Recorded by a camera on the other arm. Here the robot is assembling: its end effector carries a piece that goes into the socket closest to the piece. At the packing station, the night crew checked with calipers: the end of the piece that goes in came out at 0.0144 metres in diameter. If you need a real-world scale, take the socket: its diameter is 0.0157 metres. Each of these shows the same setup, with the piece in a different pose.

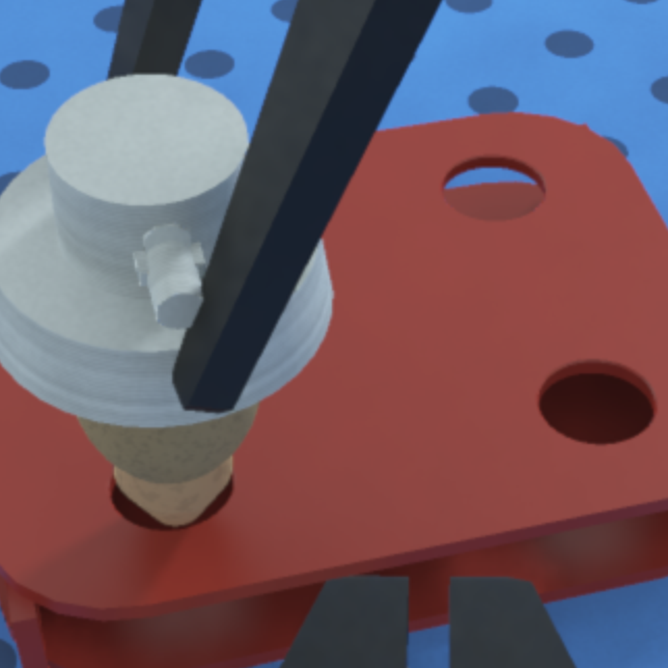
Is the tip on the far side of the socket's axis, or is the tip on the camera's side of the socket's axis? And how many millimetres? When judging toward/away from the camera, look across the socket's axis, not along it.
camera's side, 4.3 mm
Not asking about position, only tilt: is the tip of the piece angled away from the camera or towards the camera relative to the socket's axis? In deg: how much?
away, 4.2 deg
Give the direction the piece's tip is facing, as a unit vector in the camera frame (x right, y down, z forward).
[-0.06, 0.66, 0.75]

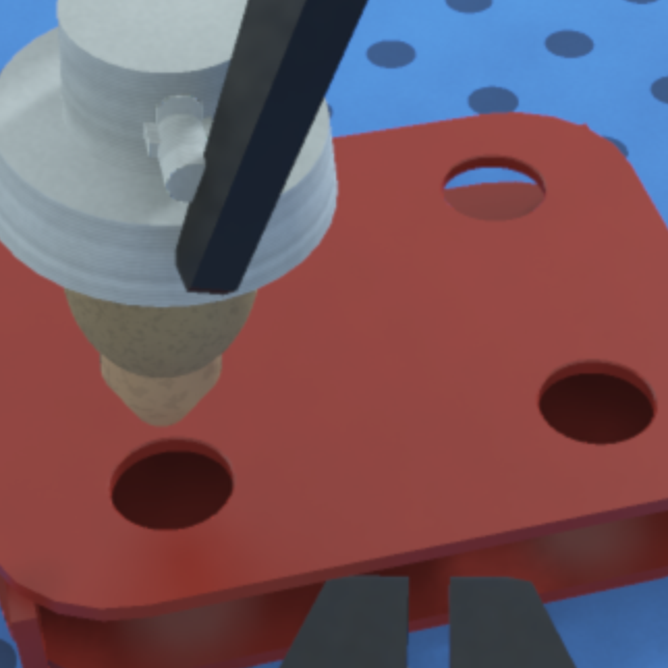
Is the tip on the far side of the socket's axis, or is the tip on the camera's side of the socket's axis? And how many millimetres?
far side, 1.8 mm
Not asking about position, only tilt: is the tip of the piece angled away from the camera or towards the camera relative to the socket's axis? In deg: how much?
away, 4.7 deg
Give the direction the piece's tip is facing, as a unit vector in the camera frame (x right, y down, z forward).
[-0.12, 0.66, 0.74]

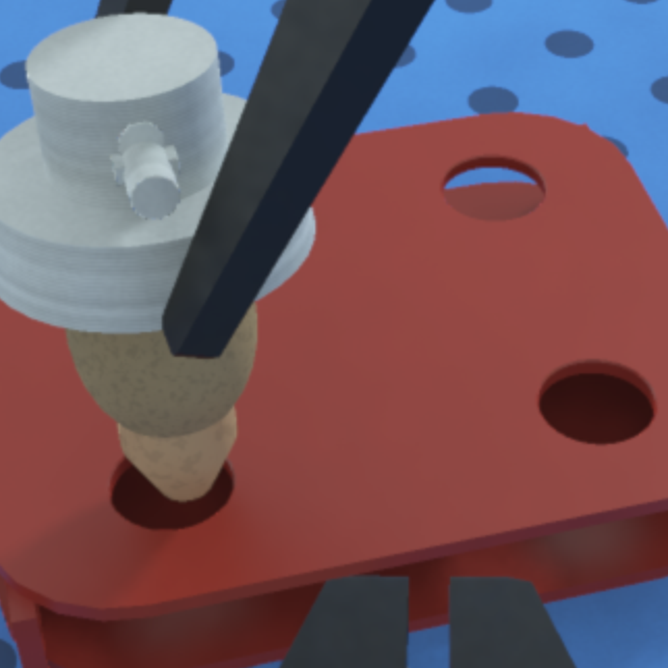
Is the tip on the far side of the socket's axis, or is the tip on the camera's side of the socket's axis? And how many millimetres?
camera's side, 1.1 mm
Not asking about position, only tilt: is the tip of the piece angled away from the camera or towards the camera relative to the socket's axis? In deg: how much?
towards, 7.3 deg
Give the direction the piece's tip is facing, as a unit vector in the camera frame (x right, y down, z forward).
[0.03, 0.79, 0.61]

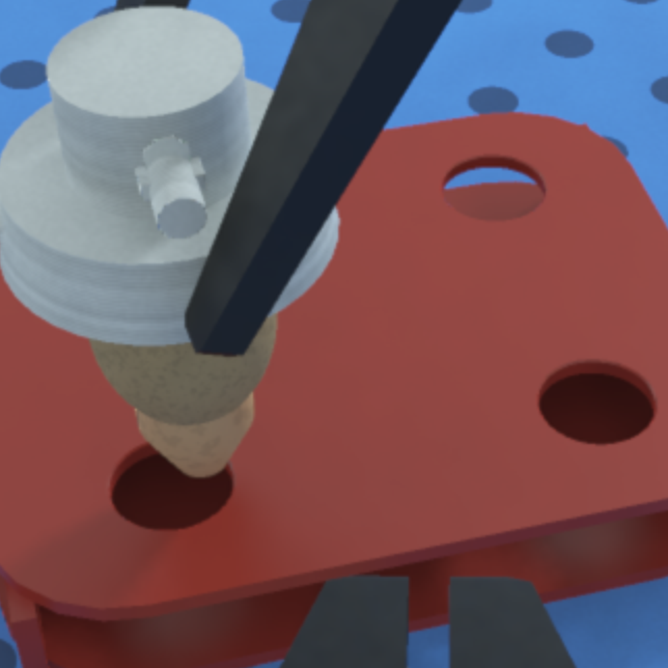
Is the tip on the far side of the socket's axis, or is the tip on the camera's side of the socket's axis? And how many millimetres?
far side, 0.8 mm
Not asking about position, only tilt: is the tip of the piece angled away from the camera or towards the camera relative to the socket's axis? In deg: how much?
towards, 0.4 deg
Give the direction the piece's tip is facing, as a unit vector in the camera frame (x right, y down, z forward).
[0.00, 0.71, 0.70]

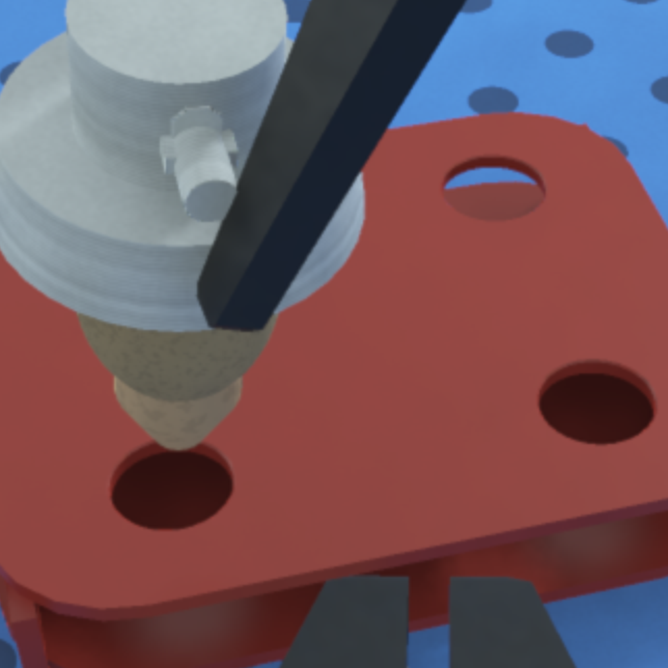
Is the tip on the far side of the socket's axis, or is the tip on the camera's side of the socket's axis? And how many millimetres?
camera's side, 8.6 mm
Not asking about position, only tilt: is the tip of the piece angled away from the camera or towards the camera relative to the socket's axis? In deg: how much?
away, 5.2 deg
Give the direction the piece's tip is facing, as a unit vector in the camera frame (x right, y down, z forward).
[-0.11, 0.65, 0.75]

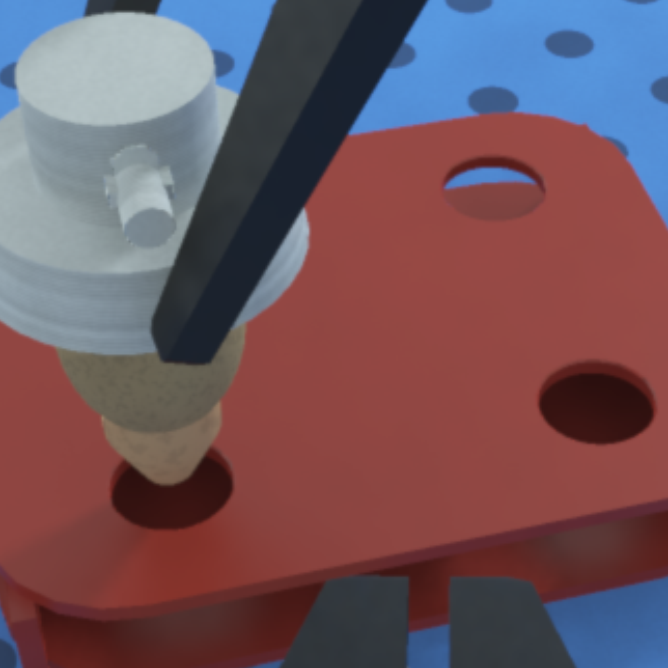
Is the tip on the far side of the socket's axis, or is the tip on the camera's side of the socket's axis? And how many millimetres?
0.0 mm
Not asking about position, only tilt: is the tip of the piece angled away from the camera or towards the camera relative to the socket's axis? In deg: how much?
0.0 deg
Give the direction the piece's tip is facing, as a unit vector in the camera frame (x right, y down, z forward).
[-0.02, 0.71, 0.70]

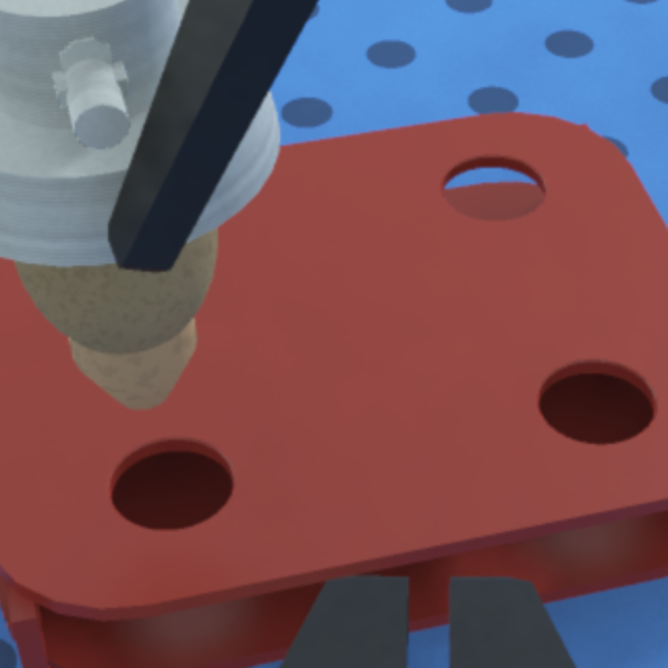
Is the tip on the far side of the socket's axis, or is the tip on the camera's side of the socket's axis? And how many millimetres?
camera's side, 1.7 mm
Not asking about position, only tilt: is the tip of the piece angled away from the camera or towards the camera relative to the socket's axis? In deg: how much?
away, 1.4 deg
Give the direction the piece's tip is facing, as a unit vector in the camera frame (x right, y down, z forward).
[0.01, 0.69, 0.72]

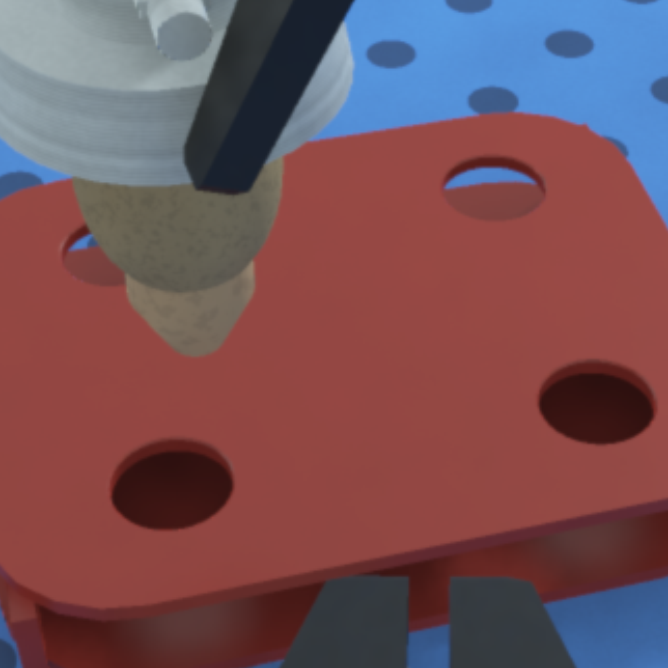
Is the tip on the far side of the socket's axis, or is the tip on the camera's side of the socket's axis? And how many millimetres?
camera's side, 2.3 mm
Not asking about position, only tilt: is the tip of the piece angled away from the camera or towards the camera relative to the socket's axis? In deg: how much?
0.0 deg
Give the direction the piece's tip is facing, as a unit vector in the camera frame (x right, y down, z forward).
[-0.02, 0.71, 0.70]
